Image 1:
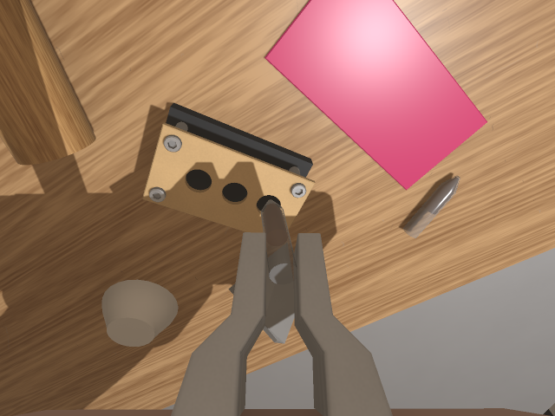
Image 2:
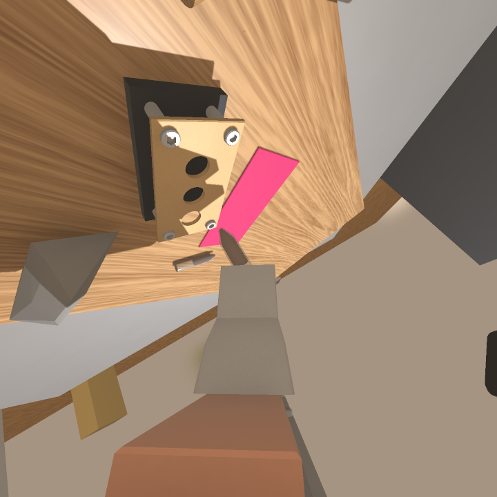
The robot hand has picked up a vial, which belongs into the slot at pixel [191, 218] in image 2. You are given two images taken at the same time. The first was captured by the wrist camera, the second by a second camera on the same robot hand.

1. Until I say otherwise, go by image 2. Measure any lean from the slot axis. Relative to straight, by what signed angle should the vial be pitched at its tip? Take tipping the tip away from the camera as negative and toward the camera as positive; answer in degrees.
-3°

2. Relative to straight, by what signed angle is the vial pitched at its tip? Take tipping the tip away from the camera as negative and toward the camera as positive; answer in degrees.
+3°

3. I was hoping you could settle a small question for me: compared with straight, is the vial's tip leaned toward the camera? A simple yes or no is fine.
Yes

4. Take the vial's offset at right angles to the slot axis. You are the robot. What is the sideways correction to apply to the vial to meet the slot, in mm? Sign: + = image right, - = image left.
-10.2 mm
